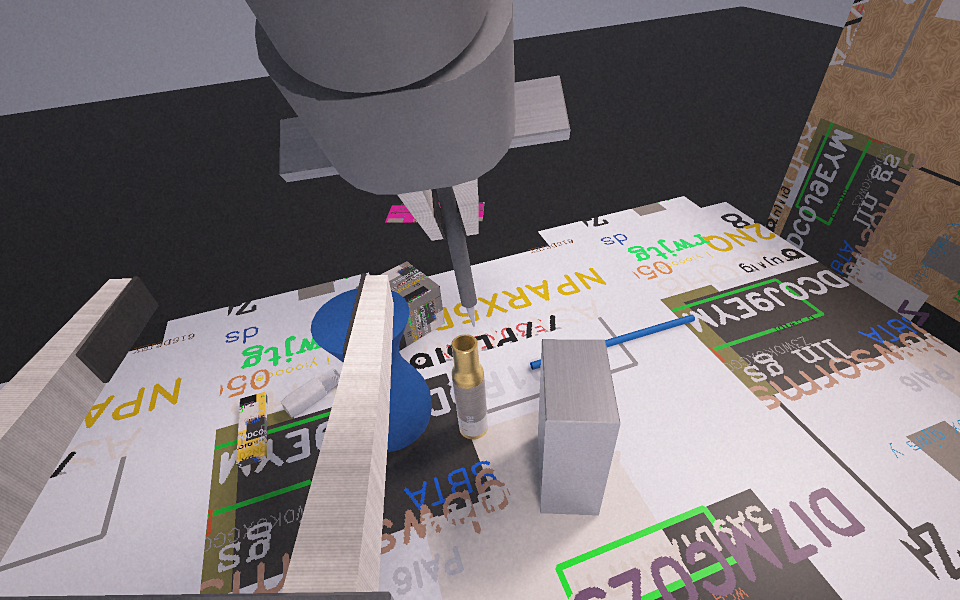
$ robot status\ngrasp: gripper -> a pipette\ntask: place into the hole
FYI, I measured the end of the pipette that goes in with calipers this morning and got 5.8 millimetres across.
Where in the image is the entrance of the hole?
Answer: (464, 343)
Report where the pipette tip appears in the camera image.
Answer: (474, 326)
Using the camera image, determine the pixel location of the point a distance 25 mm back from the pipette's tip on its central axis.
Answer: (467, 294)
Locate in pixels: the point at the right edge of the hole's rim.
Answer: (474, 342)
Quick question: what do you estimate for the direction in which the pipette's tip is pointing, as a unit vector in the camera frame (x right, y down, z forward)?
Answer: [0.14, 0.75, 0.65]
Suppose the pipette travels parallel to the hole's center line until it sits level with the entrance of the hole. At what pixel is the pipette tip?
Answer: (474, 336)
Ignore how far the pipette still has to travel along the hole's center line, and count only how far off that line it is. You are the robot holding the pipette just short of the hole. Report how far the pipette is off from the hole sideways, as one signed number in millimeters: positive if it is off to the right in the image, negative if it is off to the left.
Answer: +7 mm
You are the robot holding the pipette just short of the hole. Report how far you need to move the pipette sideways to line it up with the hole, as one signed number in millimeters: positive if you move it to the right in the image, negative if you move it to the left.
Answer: -7 mm
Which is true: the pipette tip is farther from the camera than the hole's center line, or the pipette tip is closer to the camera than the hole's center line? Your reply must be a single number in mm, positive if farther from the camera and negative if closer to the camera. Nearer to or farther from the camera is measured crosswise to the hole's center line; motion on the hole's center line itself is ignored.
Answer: 5
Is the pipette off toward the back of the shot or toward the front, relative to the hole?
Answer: Toward the back
